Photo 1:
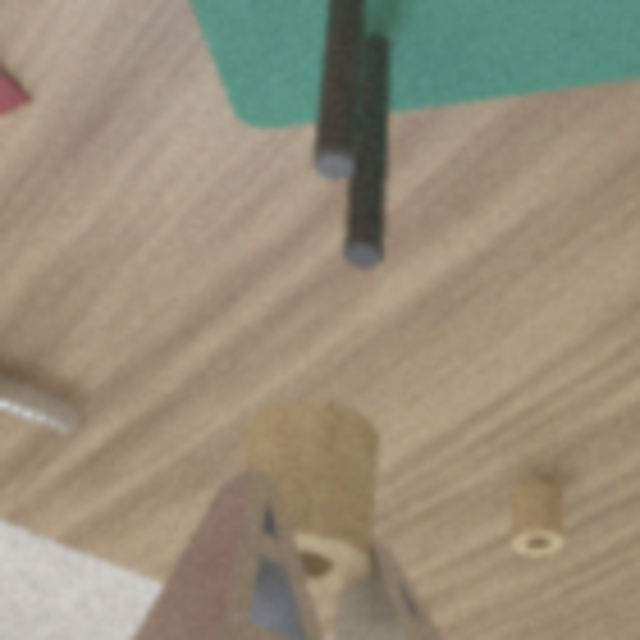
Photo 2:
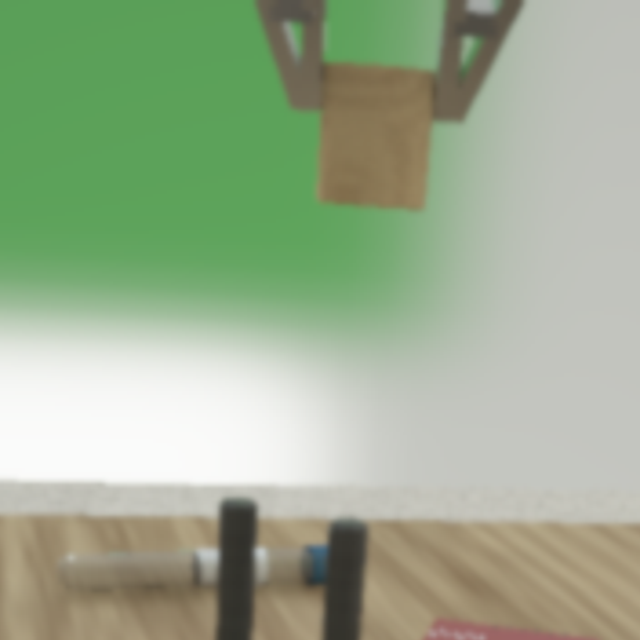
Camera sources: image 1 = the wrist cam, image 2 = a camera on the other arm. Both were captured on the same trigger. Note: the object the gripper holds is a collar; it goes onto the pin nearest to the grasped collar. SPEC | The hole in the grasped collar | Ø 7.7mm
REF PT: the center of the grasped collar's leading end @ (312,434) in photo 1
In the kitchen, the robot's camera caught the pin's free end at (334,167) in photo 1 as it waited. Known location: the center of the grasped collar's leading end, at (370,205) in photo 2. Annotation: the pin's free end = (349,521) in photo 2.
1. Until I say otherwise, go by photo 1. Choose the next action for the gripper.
It's lined up and straight, so guide it straight on.
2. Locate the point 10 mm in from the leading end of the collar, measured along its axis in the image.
(304,508)
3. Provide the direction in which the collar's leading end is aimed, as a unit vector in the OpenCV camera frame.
[0.16, -0.65, 0.74]
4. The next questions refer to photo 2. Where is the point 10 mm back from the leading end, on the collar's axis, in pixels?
(376,126)
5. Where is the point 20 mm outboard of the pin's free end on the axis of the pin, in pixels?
(358,387)
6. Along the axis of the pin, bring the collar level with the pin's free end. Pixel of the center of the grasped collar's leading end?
(349,522)
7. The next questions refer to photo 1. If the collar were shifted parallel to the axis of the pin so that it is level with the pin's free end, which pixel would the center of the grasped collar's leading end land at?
(337,165)
